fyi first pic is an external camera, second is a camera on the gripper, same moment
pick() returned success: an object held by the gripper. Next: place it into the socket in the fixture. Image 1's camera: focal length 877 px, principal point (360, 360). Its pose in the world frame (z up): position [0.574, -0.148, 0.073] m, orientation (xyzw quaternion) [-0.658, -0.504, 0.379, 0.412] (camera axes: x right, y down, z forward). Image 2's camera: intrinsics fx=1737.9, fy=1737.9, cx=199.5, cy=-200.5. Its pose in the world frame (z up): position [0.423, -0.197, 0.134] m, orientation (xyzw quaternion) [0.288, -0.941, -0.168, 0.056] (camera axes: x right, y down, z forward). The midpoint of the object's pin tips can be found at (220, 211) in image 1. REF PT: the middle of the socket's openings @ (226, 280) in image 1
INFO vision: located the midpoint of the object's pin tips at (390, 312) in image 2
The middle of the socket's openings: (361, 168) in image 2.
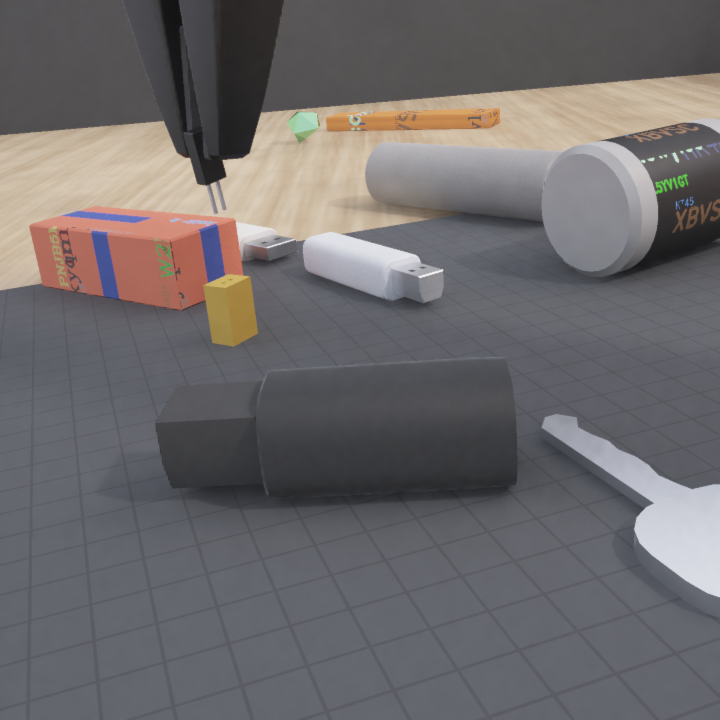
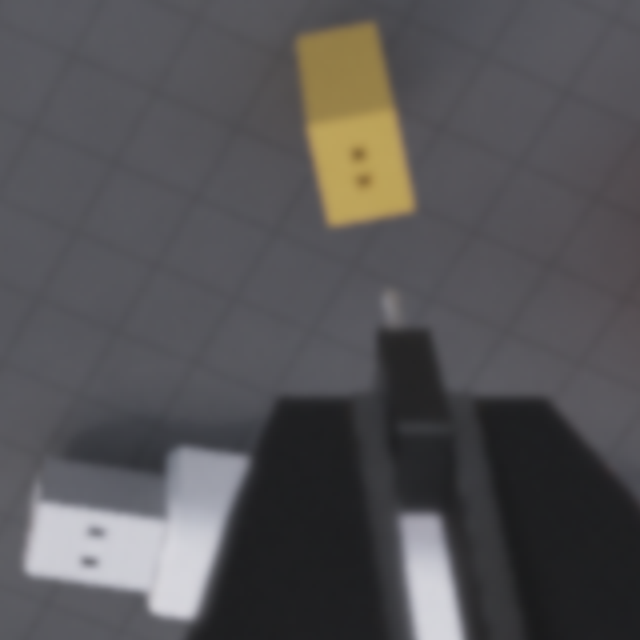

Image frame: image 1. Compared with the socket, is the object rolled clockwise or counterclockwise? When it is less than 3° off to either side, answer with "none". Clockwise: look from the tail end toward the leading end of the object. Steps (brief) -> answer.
Across its leading end, its midline runs from (214, 214) to (225, 209)
Matched to the socket, that would run from (216, 214) to (224, 208)
So it's rolled about 14° clockwise
Answer: Clockwise
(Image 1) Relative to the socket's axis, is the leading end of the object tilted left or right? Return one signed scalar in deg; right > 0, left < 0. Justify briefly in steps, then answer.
Leading end at (220, 211)
10 mm back along its center line: (209, 170)
If it were straight, that would be at (214, 168)
The difference has a component of 5.0 px left
At about 4.4 px/mm, that's 5.0 / 4.4 = 1.1 mm
Its tail end leans asin(1.1 / 10) = 6° that way, so its leading end points right
Answer: 6
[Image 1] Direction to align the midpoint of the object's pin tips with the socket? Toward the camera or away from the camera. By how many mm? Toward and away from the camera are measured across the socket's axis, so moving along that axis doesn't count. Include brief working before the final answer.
Image 1: leading end at (220, 211), socket at (226, 280)
Image 2: leading end at (390, 312), socket at (361, 168)
Let g be the gap along the axis, d the offset away from image 1's camera, and s the offset to the right in image 1
s ≈ 0.8 mm
In image 1 it looks 16.2 mm out along the axis: 0.96 g + 0.27 d = 16.2
In image 2 it looks 0.2 mm across the axis (right is positive): 0.69 d - 0.72 s = 0.2
Solving: g = 16.6 mm, d = 1.1 mm
Answer: Toward, 1.1 mm
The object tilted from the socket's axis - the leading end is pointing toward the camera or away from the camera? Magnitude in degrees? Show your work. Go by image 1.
If it were straight, the object would be seen about 79° from end-on
It's seen about 73° from end-on
Its tail end leans 79 - 73 = 6° toward the camera, so its leading end points away from the camera
Answer: Away, 6°
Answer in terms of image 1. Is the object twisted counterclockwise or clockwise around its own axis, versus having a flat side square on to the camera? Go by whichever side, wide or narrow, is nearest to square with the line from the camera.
Counterclockwise
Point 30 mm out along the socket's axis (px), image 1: (208, 154)
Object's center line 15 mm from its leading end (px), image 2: (413, 429)
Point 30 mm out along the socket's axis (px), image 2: (406, 426)
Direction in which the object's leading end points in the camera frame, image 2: [0.01, -0.20, 0.98]
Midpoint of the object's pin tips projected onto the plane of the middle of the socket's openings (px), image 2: (367, 183)
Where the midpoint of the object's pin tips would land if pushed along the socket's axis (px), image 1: (230, 279)
